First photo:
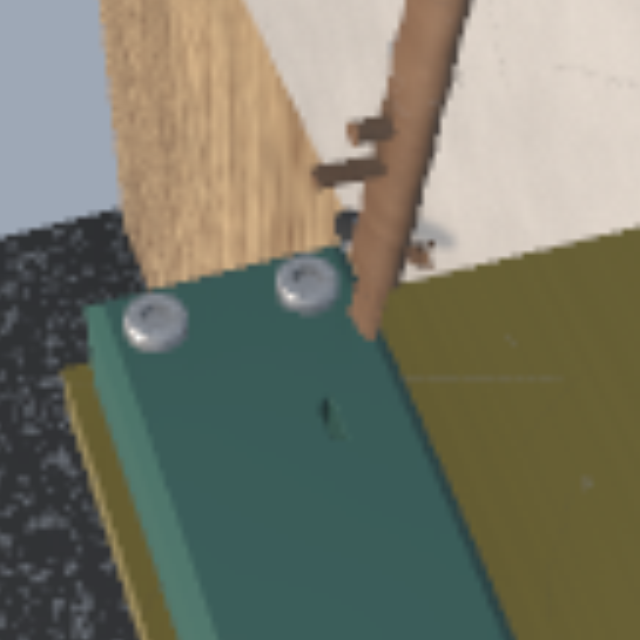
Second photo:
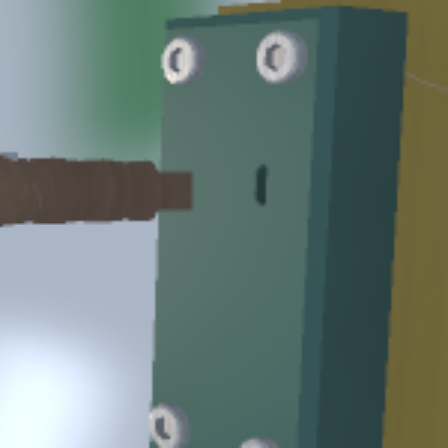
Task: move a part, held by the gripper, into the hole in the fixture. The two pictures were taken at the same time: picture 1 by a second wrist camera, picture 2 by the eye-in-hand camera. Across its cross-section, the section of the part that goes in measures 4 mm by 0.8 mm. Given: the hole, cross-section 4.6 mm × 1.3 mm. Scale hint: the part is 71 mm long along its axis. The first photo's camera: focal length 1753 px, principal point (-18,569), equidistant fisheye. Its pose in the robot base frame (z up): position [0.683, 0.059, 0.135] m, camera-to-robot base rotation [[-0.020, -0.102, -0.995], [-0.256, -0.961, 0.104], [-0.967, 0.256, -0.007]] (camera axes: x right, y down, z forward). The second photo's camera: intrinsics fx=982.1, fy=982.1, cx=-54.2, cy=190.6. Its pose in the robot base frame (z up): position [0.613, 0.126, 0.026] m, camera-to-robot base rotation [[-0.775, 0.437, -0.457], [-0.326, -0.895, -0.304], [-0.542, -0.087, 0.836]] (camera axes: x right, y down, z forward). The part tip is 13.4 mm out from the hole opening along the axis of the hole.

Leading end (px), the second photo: (190,191)
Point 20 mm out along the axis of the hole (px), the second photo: (132,191)
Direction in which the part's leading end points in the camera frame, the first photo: [0.00, 0.55, 0.83]
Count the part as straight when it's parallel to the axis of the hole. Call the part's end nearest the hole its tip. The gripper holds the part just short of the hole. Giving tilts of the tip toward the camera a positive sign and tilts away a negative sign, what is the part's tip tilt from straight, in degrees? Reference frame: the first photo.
+6°
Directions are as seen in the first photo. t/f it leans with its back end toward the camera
false
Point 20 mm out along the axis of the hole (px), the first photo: (343,279)
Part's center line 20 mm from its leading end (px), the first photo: (404,145)
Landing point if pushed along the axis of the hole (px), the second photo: (273,186)
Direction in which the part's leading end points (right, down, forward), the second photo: [0.76, 0.00, 0.65]
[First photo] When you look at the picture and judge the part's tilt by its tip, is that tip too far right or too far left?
The tip is too far left.
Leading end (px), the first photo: (360,324)
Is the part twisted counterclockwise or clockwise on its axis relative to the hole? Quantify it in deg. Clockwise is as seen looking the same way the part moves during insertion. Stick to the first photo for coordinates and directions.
5° counterclockwise
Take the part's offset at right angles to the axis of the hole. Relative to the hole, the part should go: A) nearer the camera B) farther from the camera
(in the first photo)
A
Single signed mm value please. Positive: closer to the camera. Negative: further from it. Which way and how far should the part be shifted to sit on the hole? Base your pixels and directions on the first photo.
1
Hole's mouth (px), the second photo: (260,185)
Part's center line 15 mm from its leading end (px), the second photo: (97,191)
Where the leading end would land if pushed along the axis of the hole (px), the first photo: (351,415)
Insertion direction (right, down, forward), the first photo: [0.12, 0.48, 0.87]
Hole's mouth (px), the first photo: (332,420)
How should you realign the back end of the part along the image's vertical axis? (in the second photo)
Tilt it down
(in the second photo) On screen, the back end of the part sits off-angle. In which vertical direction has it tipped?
Up
